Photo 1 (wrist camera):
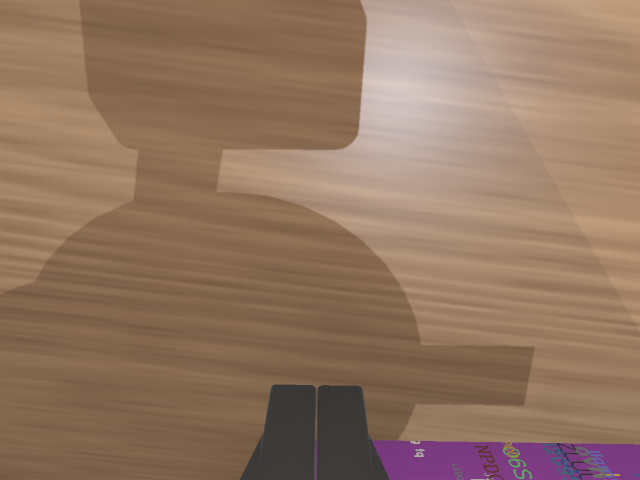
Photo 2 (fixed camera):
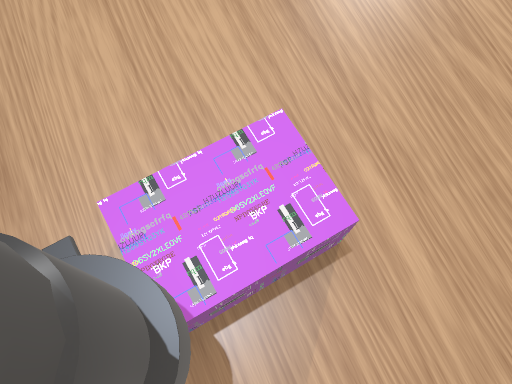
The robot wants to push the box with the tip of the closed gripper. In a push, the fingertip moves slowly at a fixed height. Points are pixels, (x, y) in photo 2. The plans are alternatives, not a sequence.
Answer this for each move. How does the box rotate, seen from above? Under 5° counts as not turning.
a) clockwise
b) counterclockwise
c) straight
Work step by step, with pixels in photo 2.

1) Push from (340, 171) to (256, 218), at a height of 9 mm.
Center of mass: (229, 224)
The line of the push goes through the center of mass.
That leaves almost no lever to turn it.
Answer: c

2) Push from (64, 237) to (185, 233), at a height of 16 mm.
Center of mass: (229, 224)
Looking along the push, its line passes 2 mm right of the center of mass.
That leaves almost no lever to turn it.
Answer: c

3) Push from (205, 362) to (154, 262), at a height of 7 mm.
Center of mass: (229, 224)
Looking along the push, its line passes 56 mm left of the center of mass.
Pushing on the left turns it clockwise.
Answer: a
